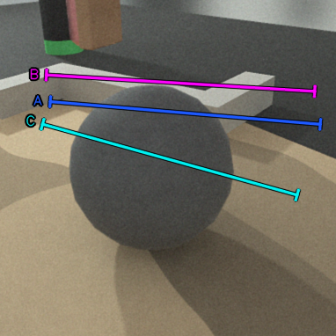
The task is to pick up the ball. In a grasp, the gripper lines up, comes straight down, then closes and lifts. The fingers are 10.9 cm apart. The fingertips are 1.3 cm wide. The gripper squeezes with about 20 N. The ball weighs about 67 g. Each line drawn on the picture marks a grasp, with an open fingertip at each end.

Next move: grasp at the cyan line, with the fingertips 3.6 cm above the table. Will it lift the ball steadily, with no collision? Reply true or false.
true
